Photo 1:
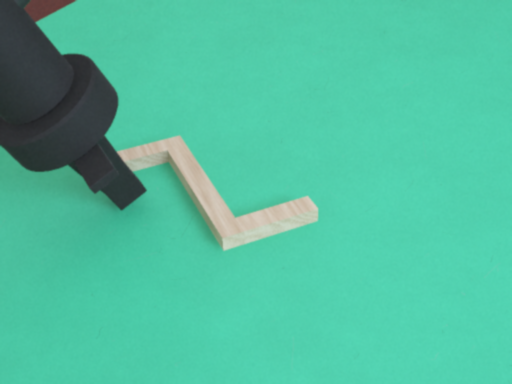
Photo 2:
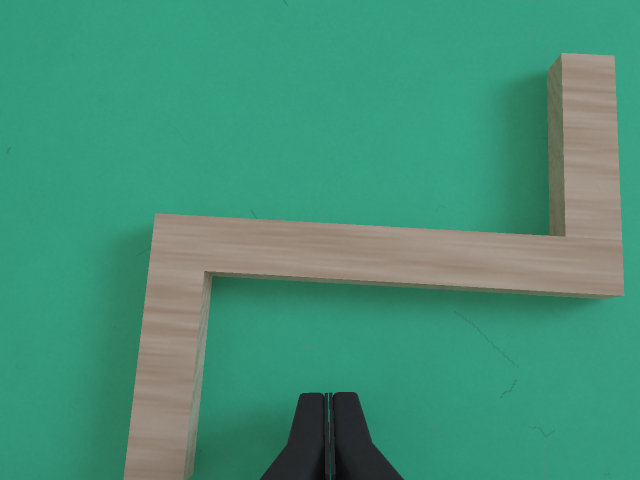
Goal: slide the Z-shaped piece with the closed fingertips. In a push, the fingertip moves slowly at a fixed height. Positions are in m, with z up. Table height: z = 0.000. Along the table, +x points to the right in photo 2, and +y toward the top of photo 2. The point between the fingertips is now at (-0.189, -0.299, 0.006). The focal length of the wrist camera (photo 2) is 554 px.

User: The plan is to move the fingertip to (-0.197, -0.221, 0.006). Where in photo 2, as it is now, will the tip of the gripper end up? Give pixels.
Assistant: (299, 138)

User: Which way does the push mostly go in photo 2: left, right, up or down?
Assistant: up

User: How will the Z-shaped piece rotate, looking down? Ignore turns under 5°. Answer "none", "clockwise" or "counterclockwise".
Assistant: clockwise
